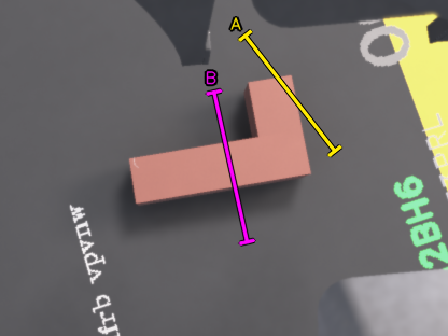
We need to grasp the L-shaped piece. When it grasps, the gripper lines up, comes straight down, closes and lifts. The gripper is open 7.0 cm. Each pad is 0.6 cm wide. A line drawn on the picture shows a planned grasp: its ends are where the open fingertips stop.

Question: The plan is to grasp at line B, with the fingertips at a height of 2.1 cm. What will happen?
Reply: It's held firmly, and lifts cleanly.
